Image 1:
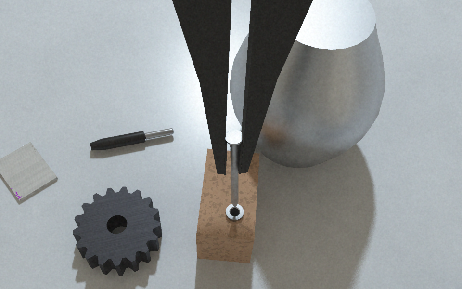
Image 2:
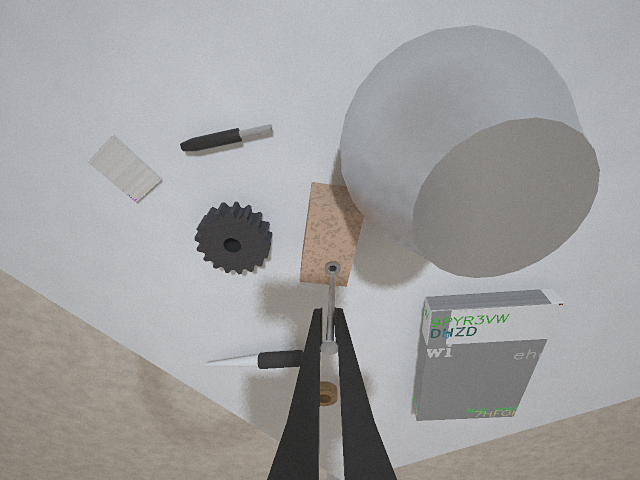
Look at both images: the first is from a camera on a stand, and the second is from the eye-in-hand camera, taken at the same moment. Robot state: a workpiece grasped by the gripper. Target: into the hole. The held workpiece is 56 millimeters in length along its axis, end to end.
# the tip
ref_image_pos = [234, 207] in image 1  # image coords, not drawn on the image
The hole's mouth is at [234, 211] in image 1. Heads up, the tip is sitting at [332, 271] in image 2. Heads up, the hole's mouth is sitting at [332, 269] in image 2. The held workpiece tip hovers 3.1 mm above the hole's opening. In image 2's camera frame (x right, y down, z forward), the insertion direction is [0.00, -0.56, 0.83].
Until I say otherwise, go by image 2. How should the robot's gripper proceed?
Swing the workpiece's rear end 3 deg right and 4 deg farther from the camera, pivoting on its tip. Move the workpiece 1 mm farther from the camera. Then push it straight in.
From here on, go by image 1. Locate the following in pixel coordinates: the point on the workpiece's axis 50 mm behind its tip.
[234, 145]
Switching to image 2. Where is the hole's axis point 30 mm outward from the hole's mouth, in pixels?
[334, 307]
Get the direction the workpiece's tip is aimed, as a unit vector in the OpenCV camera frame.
[0.06, -0.49, 0.87]
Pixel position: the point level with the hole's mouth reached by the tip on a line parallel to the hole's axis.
[332, 268]
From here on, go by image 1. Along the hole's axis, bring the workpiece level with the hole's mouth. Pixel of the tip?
[234, 210]
